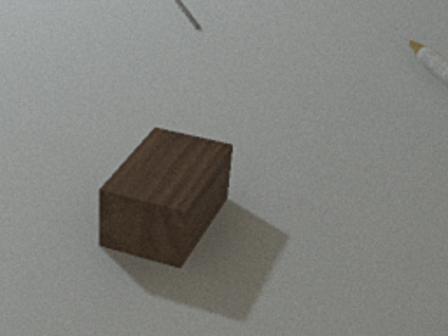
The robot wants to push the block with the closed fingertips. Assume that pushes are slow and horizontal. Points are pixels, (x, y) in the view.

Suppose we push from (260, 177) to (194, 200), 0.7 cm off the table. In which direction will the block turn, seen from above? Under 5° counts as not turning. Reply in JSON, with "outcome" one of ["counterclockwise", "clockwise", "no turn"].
{"outcome": "no turn"}
